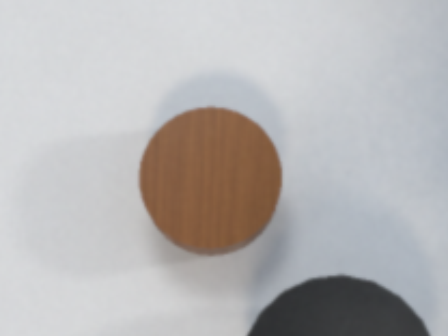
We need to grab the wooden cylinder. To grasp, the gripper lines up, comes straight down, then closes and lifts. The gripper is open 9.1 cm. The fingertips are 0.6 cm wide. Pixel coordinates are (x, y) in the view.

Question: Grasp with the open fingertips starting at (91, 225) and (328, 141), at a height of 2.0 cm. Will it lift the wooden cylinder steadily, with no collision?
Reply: Yes
